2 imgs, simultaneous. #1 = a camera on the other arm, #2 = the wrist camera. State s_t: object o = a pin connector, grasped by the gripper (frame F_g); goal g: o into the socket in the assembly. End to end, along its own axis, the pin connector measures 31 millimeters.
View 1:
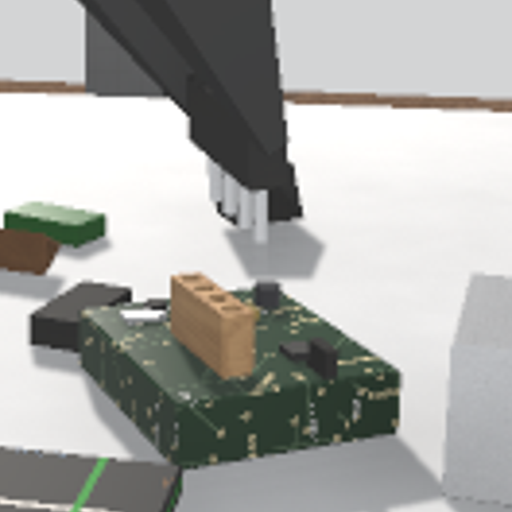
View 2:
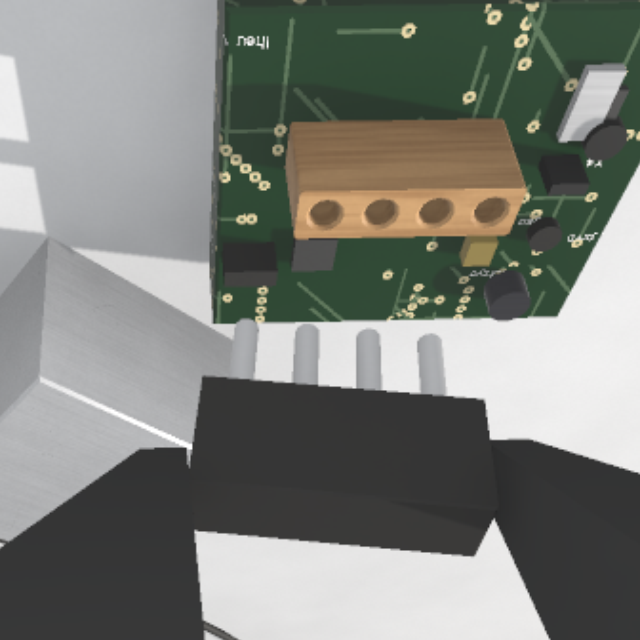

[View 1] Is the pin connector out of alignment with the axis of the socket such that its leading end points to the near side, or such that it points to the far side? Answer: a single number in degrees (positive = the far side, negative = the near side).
11
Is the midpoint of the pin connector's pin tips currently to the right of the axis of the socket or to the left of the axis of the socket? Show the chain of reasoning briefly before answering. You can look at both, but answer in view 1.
Leading end at [237, 218], socket at [211, 293]
Gap along the axis ≈ 22.3 mm
Pushed straight in, it lands at [235, 309]
Its miss has a component of 25.0 px right
Scale that way ≈ 4.18 px/mm
Offset = 25.0 / 4.18 = 6.0 mm
Answer: Right
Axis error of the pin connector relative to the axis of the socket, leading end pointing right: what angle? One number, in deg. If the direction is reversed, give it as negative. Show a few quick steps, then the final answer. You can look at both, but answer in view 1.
Leading end at [237, 218]
20 mm back along its center line: [234, 139]
If it were straight, that would be at [239, 134]
The difference has a component of 4.7 px left
At about 4.42 px/mm, that's 4.7 / 4.42 = 1.1 mm
Its tail end leans asin(1.1 / 20) = 3° that way, so its leading end points right
Answer: 3
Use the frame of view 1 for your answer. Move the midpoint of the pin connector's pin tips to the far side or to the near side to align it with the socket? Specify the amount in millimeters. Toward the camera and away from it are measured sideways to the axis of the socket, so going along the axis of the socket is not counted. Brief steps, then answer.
View 1: leading end at [237, 218], socket at [211, 293]
View 2: leading end at [337, 335], socket at [407, 214]
Let g be the gap along the axis, d the offset away from view 1's camera, and s the offset to the right in view 1
s ≈ 6.0 mm
In view 1 it looks 17.3 mm out along the axis: 0.94 g + 0.33 d = 17.3
In view 2 it looks -11.9 mm across the axis (right is positive): 0.67 d - 0.75 s = -11.9
Solving: g = 22.3 mm, d = -11.0 mm
Answer: 11.0 mm to the far side
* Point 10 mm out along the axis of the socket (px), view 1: [211, 254]
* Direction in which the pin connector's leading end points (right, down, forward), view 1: [0.07, 0.91, 0.41]
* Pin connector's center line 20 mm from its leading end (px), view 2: [336, 447]
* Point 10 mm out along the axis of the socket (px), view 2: [419, 263]
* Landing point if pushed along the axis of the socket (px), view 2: [319, 219]
